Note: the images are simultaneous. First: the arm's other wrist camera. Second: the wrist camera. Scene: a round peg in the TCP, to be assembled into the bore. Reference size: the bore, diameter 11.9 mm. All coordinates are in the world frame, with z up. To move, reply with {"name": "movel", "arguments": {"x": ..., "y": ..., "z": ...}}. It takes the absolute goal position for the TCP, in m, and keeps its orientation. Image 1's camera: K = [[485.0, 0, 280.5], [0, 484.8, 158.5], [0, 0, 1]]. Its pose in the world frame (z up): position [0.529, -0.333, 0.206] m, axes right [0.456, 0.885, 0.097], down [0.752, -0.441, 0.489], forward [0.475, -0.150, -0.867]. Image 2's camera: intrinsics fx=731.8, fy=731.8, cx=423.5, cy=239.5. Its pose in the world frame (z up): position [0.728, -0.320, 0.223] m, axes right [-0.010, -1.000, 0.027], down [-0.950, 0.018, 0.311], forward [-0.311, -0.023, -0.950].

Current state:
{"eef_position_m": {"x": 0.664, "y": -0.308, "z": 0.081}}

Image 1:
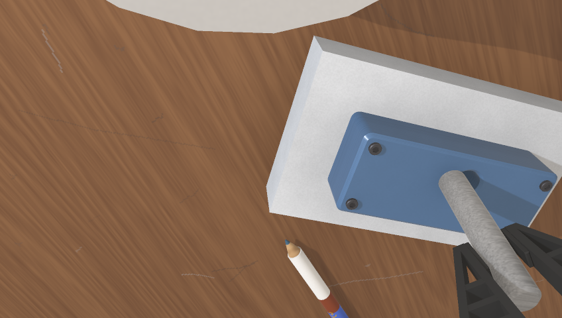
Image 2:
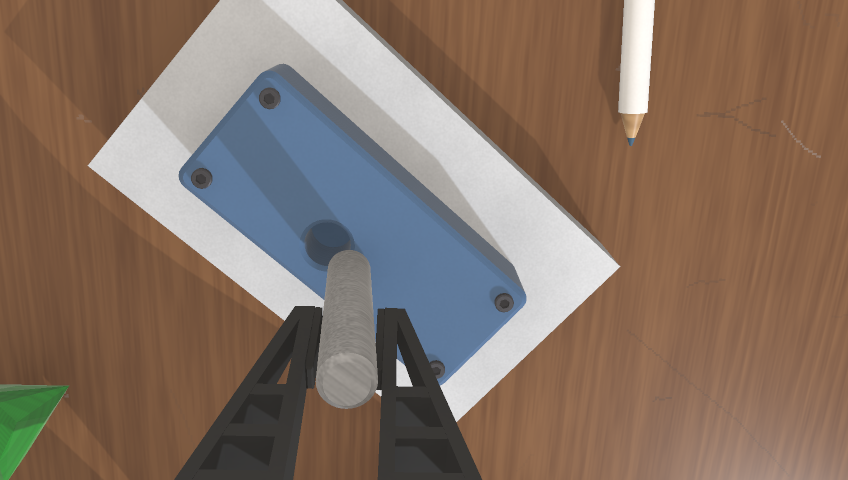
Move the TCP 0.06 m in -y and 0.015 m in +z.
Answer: {"name": "movel", "arguments": {"x": 0.664, "y": -0.368, "z": 0.096}}
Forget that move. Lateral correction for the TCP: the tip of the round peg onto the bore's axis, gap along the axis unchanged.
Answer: {"name": "movel", "arguments": {"x": 0.670, "y": -0.303, "z": 0.081}}
